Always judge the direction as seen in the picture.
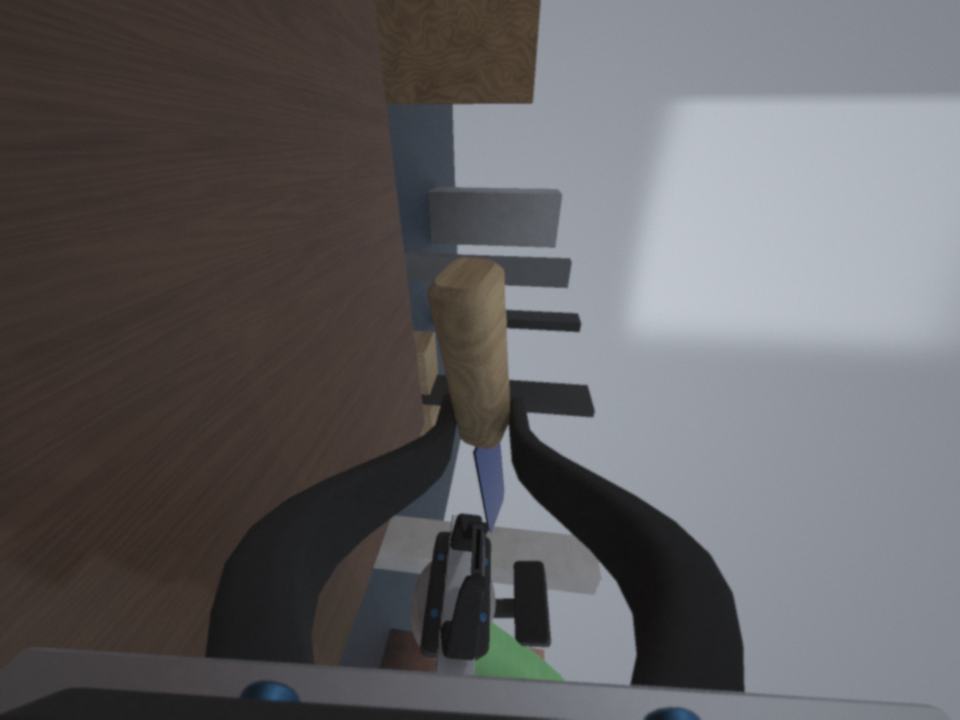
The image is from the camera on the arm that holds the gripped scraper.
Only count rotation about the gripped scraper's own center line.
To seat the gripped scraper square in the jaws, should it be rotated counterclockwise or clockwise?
counterclockwise

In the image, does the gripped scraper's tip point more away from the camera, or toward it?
away
